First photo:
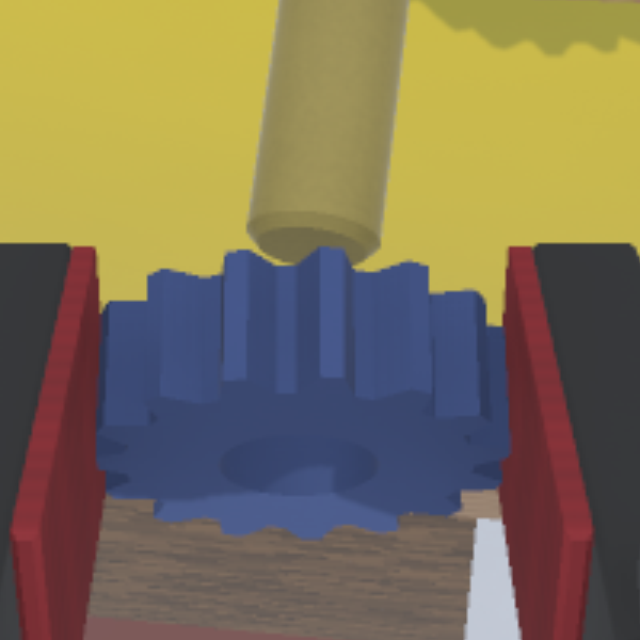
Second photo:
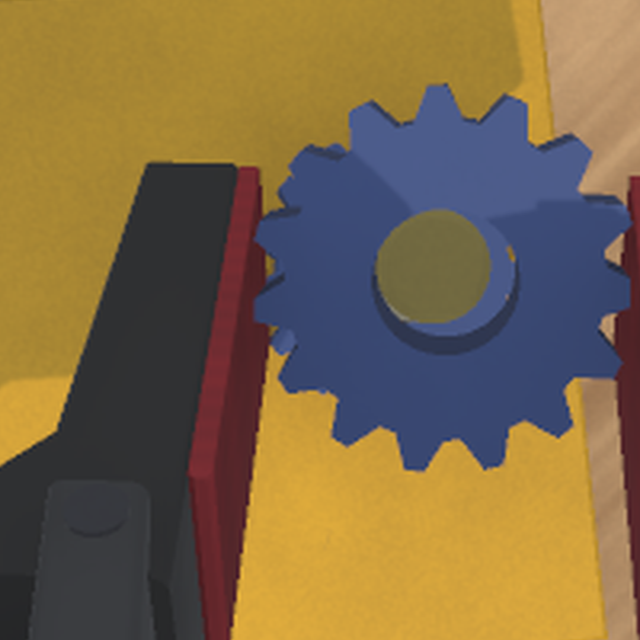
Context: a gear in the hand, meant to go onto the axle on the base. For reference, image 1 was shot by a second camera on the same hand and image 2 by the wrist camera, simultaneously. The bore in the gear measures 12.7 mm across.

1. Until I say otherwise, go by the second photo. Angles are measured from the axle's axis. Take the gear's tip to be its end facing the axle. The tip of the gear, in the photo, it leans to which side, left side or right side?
right

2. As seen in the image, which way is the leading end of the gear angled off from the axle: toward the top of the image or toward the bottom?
top
